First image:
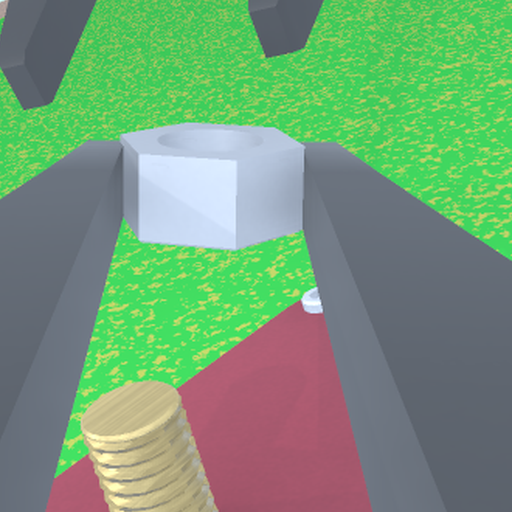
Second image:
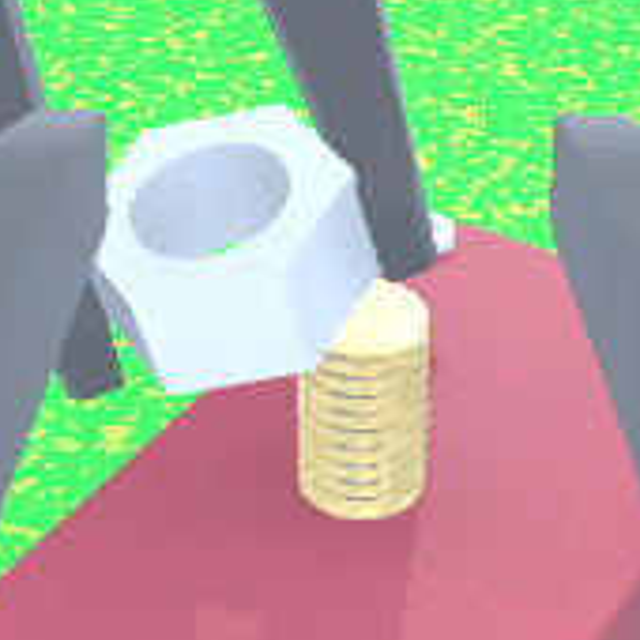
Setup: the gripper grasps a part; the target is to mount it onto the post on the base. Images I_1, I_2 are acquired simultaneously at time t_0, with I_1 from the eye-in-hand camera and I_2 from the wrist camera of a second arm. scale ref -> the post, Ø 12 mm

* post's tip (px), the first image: (128, 407)
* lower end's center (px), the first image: (209, 224)
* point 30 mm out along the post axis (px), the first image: (44, 163)
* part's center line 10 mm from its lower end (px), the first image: (210, 141)
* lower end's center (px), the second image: (245, 294)
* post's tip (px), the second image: (363, 313)
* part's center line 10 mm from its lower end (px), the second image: (209, 201)
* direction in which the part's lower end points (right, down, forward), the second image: [0.25, 0.73, 0.64]
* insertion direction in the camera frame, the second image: [0.00, 0.85, 0.53]
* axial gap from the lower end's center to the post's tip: 13.5 mm
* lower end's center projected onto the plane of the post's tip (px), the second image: (248, 432)
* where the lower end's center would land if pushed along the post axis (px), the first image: (239, 323)

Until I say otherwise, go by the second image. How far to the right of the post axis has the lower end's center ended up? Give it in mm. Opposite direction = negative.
-9.7

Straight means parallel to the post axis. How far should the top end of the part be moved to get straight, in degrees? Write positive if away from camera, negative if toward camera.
+9°

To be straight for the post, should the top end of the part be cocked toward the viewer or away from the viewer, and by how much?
Away from the viewer, 9°

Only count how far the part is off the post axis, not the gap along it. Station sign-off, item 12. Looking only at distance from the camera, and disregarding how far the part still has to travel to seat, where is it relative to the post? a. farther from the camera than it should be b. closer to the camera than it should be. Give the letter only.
b

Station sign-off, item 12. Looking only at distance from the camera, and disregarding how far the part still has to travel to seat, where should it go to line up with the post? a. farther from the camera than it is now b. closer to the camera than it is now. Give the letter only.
a

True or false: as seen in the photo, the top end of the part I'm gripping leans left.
True

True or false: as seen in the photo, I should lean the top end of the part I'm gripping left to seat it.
False
